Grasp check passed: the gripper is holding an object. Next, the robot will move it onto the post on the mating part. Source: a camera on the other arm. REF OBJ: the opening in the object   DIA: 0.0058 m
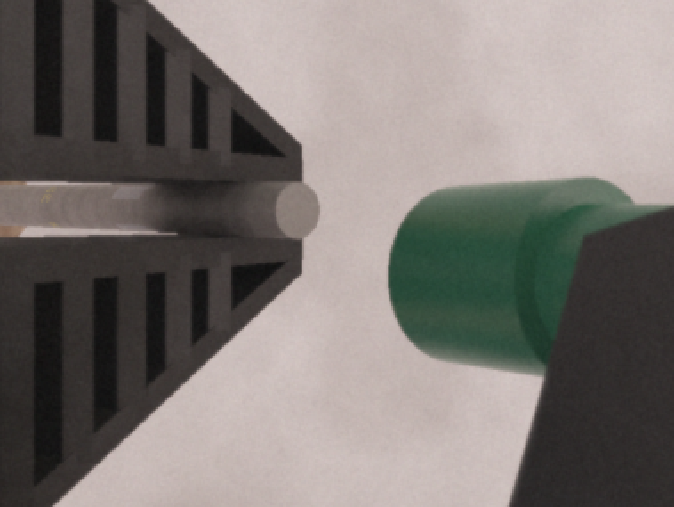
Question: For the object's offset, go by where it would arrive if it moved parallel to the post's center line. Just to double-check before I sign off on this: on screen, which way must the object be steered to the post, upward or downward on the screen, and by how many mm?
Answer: Upward, 4.8 mm
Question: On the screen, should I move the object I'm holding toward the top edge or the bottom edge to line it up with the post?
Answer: top
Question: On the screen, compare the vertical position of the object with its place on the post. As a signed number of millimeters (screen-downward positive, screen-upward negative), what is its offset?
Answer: +4.8 mm
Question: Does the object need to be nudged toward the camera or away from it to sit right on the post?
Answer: Away from it
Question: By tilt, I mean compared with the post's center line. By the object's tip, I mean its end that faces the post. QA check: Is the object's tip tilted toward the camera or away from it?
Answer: The tip is tilted 11° away from the camera.
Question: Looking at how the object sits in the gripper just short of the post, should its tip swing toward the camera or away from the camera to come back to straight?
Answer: Its tip should swing 11° toward the camera.
